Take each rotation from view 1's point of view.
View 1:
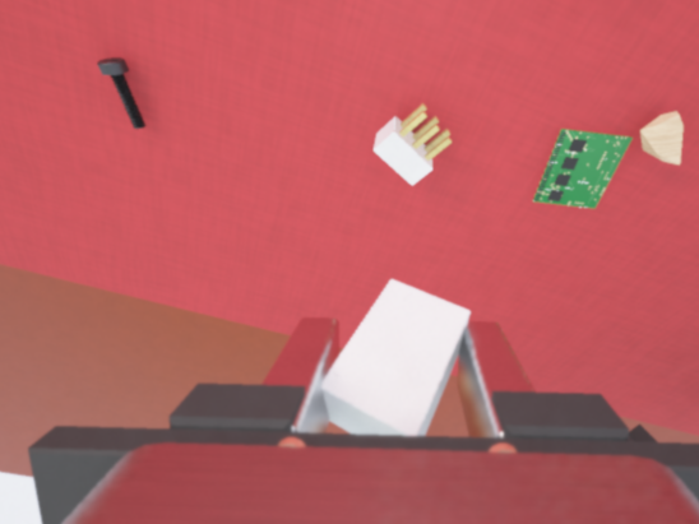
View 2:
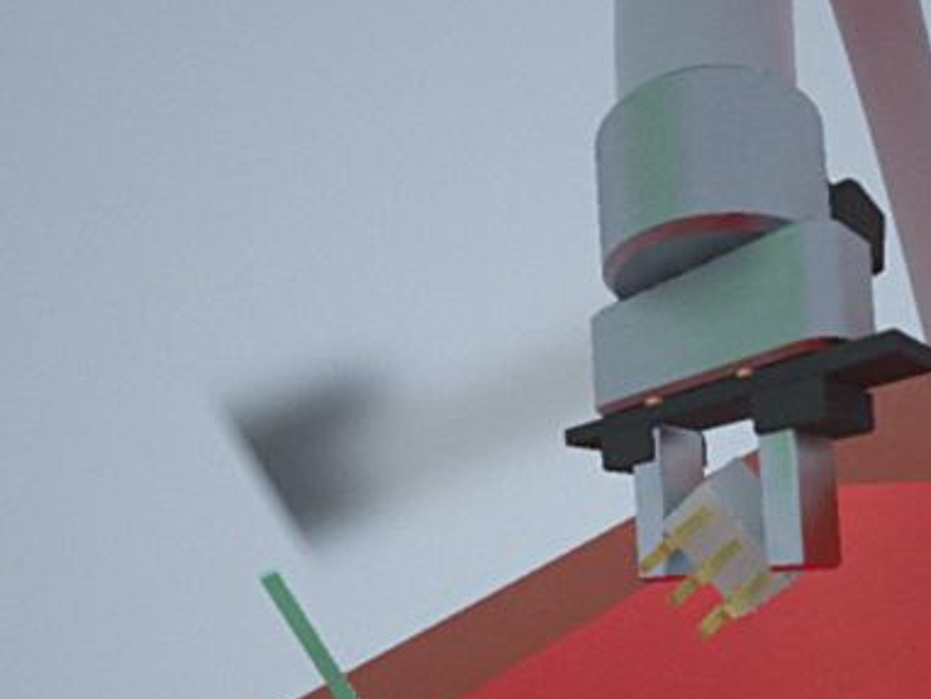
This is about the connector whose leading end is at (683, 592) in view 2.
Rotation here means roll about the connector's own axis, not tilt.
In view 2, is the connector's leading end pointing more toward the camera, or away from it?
Toward
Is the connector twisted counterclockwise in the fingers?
No
